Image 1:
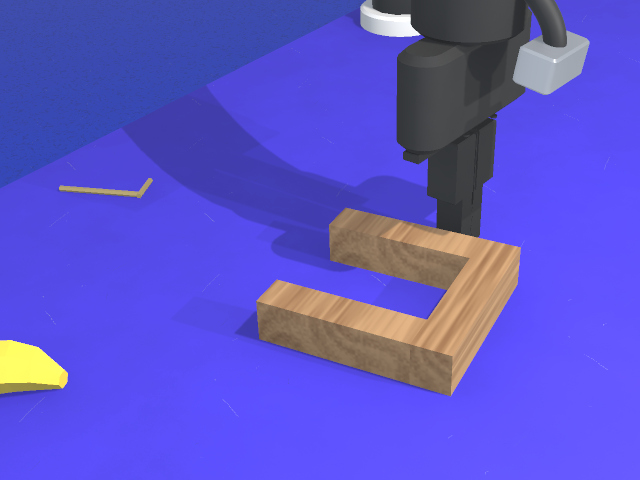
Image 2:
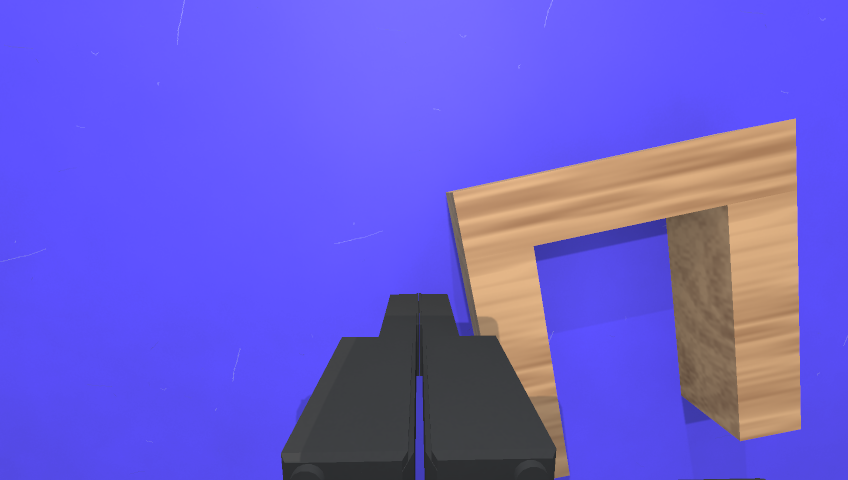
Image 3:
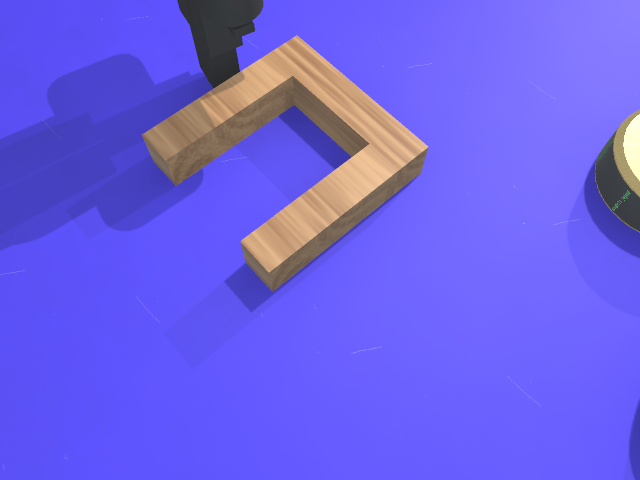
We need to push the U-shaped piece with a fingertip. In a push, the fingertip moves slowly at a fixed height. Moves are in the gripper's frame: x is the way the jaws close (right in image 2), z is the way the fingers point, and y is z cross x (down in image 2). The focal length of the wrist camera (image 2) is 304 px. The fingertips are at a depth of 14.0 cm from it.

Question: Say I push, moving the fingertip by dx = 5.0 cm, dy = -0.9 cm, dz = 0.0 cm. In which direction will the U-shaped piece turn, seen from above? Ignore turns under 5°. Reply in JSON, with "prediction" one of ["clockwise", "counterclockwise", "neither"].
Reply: {"prediction": "neither"}

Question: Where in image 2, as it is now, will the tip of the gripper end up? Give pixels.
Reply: (527, 293)

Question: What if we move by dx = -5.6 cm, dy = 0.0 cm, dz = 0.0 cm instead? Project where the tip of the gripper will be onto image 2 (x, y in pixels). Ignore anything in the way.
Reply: (295, 314)

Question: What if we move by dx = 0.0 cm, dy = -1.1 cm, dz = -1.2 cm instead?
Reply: (418, 300)
